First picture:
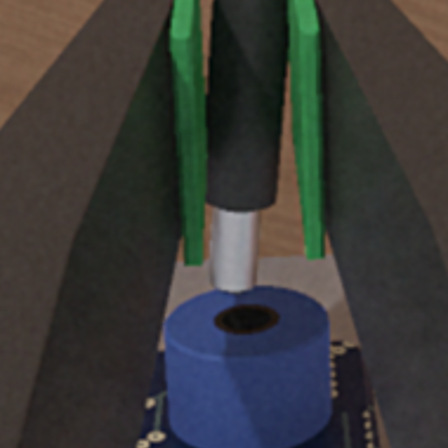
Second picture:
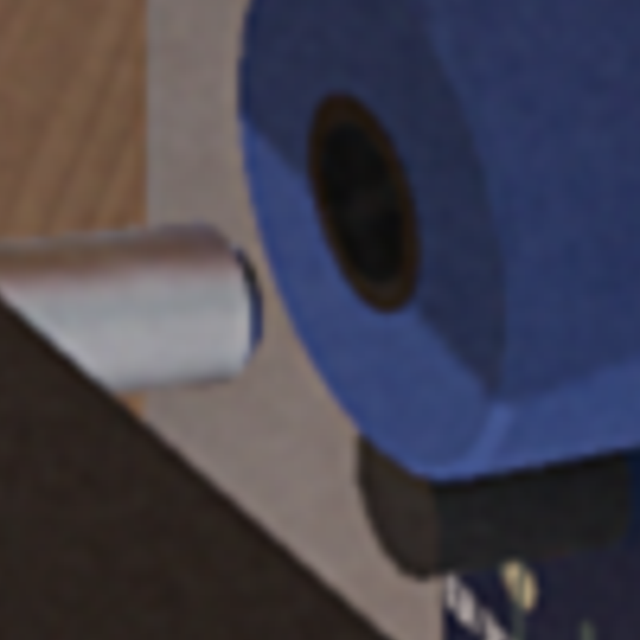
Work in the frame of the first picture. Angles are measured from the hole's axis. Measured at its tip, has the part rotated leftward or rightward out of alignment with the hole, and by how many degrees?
Leftward, 6°

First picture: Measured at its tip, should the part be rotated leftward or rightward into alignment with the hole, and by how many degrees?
Rightward, 6°

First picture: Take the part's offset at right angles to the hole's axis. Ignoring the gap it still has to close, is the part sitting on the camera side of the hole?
Yes

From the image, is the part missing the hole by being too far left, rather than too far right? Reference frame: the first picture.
Yes

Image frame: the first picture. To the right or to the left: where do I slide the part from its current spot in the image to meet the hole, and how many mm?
To the right, 2 mm
